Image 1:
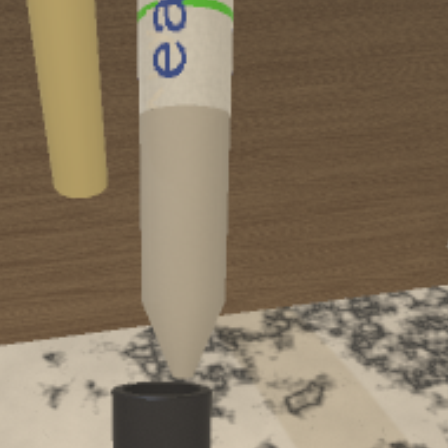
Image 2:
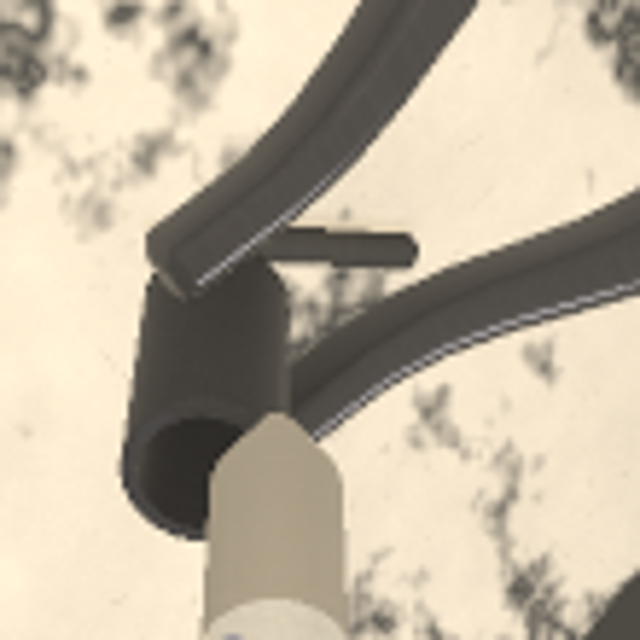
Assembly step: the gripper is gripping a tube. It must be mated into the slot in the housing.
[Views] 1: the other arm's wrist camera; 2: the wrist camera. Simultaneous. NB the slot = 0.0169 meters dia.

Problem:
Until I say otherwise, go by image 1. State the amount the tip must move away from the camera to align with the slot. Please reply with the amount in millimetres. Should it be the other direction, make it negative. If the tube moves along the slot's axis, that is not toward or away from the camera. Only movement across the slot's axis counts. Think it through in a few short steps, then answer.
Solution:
Image 1: tip at [182, 376], slot at [161, 388]
Image 2: tip at [276, 426], slot at [203, 474]
Let g be the gap along the axis, d the offset away from image 1's camera, and s the offset to the right in image 1
s ≈ 4.2 mm
In image 1 it looks 2.2 mm out along the axis: 0.99 g + 0.16 d = 2.2
In image 2 it looks 8.4 mm across the axis (right is positive): -0.83 d - 0.56 s = 8.4
Solving: g = 4.3 mm, d = -13.0 mm
Answer: 13.0

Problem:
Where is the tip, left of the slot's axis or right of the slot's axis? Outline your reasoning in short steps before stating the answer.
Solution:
Tip at [182, 376], slot at [161, 388]
Gap along the axis ≈ 4.3 mm
Pushed straight in, it lands at [182, 399]
Its miss has a component of 20.9 px right
Scale that way ≈ 4.93 px/mm
Offset = 20.9 / 4.93 = 4.2 mm
Answer: right
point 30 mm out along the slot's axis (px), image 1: [161, 236]
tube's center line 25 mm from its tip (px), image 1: [183, 235]
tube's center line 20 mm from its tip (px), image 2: [276, 523]
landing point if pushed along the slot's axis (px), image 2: [277, 406]

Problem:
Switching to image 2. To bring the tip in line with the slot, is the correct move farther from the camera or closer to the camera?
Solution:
farther

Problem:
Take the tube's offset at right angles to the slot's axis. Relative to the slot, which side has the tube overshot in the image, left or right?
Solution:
Right
